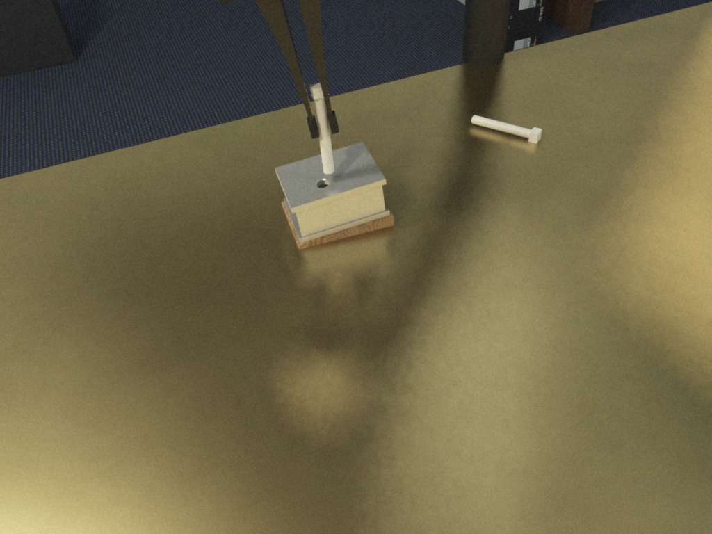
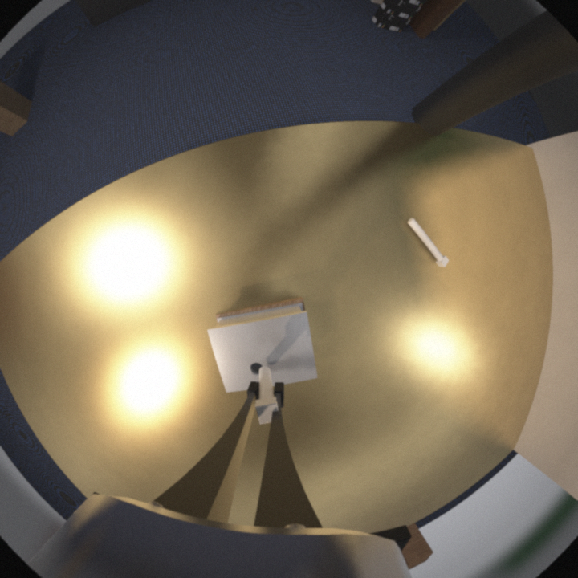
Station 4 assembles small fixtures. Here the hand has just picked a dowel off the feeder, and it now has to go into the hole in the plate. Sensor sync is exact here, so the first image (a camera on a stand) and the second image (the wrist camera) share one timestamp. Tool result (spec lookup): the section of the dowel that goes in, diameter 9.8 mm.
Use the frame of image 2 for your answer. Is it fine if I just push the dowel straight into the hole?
Not yet. Swing the dowel's back end 2° left and 11° away from the camera, pivoting on its tip. Shift the dowel 7 mm left and 4 mm away from the camera. Then guide it straight in.
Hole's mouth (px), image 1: [322, 183]
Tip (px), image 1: [329, 172]
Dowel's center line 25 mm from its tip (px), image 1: [325, 147]
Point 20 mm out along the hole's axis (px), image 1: [318, 165]
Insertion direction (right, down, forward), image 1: [0.12, 0.70, 0.70]
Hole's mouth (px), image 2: [256, 368]
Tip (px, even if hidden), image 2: [264, 371]
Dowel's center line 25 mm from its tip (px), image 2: [265, 380]
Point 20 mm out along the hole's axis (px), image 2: [255, 379]
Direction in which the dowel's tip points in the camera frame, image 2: [-0.12, 0.03, 0.99]
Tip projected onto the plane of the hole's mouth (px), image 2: [264, 366]
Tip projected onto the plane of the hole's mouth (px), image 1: [330, 180]
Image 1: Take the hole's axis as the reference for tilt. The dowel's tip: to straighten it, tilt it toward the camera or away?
Away, by 10°.
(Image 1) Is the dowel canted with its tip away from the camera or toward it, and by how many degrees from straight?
Tip toward the camera, 10°
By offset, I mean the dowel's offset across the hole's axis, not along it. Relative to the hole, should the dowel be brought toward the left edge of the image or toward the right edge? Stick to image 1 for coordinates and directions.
It should be brought toward the left edge.
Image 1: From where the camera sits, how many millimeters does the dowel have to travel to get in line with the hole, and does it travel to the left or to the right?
8 mm, to the left
